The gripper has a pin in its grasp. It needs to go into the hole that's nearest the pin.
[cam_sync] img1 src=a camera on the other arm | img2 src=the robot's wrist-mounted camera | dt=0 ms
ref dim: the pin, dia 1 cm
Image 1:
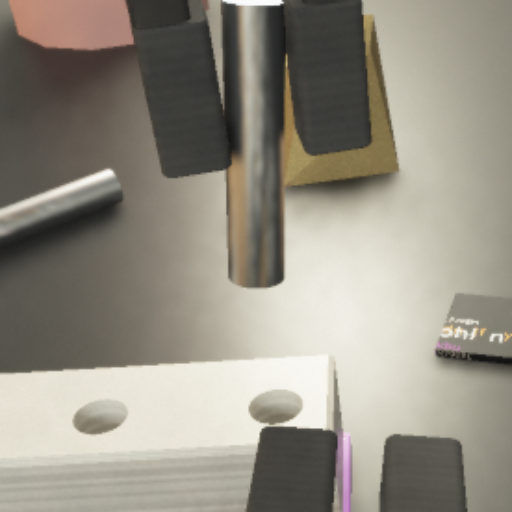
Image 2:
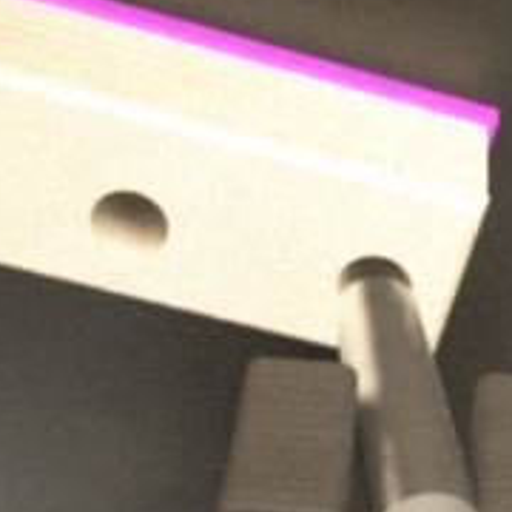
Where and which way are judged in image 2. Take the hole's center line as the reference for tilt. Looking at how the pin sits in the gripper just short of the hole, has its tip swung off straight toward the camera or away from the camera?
Its tip has swung 8° away from the camera.
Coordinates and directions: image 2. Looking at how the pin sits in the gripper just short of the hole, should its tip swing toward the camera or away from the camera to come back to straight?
Its tip should swing 8° toward the camera.
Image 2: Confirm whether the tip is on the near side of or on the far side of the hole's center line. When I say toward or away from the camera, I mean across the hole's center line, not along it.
near side
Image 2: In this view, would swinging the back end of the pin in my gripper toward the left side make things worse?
No
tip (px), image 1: (256, 277)
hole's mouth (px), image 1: (275, 406)
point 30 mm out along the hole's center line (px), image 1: (253, 267)
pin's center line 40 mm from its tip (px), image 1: (253, 42)
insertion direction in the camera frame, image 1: [0.05, 0.74, 0.67]
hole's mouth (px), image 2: (374, 288)
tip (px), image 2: (376, 315)
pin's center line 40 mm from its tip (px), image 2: (420, 501)
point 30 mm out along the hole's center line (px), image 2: (361, 425)
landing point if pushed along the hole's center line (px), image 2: (385, 222)
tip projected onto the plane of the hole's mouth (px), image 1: (272, 373)
